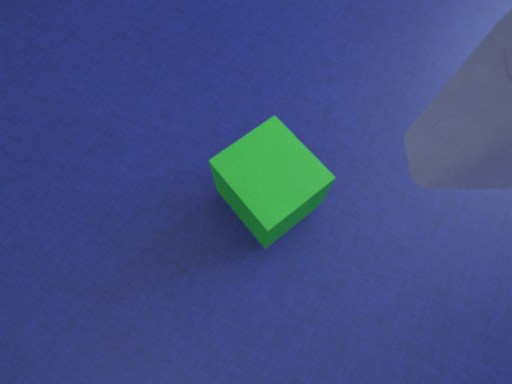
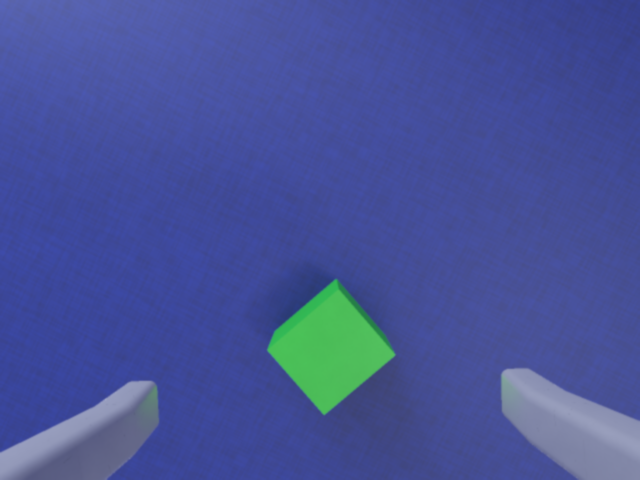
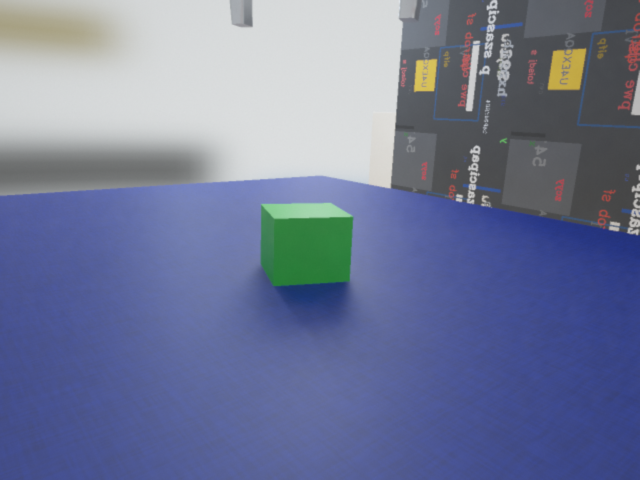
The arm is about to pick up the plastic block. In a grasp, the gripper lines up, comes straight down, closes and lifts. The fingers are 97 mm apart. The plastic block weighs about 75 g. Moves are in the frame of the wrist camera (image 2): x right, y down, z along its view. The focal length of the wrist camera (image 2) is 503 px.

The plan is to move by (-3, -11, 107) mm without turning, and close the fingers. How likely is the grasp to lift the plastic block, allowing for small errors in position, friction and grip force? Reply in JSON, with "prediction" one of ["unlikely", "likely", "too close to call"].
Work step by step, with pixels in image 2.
Open fingertips: (221, 312) and (416, 306)
Their height above the table: 42 mm
Way in: clear.
Between the pads: nothing. They close 2 mm short of it.
Answer: {"prediction": "unlikely"}
